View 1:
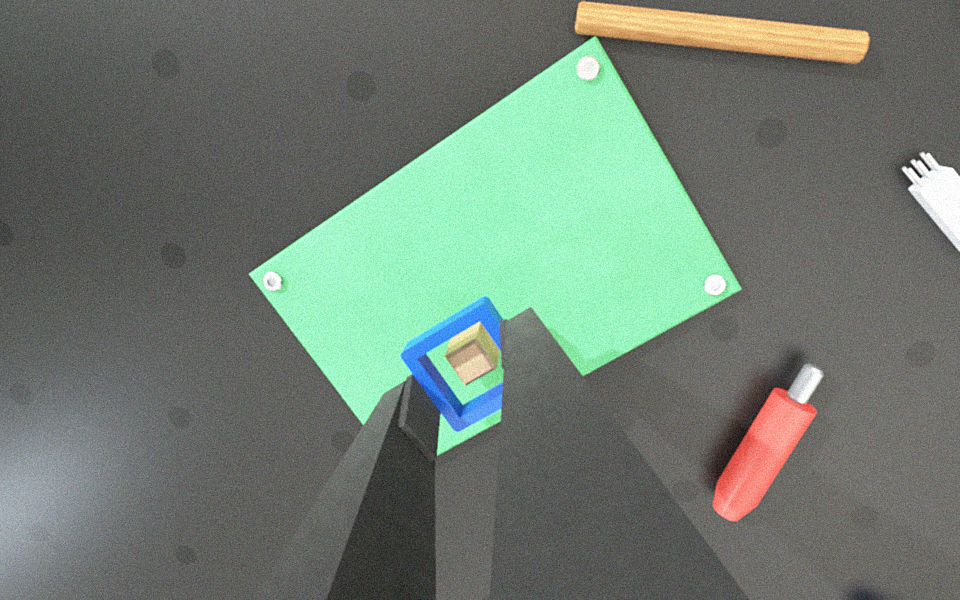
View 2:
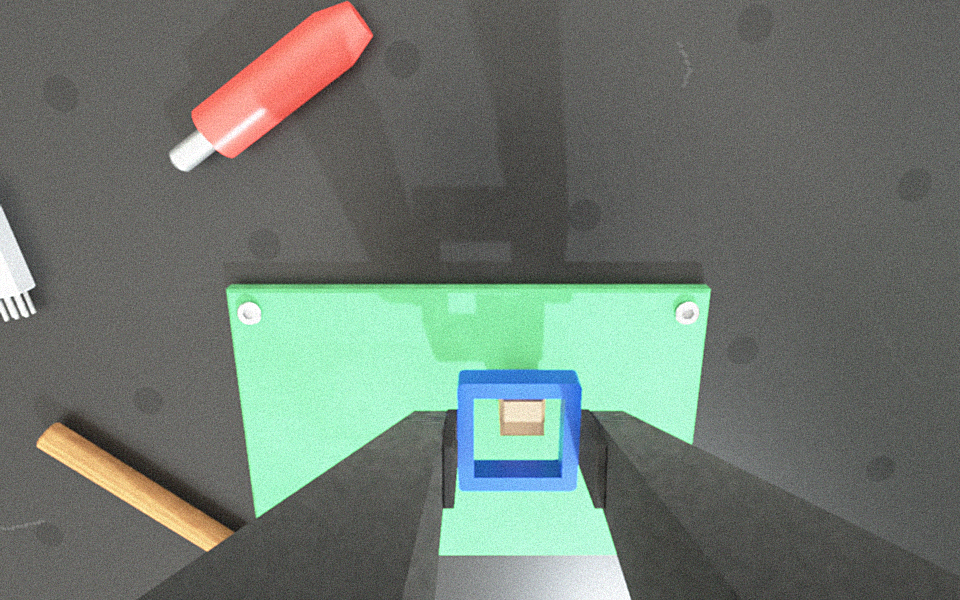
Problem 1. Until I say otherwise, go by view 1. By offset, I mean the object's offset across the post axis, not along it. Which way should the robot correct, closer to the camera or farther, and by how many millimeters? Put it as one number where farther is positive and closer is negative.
+1.6 mm
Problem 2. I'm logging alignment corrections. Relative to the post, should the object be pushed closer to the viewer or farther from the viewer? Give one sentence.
It should be pushed farther from the viewer.
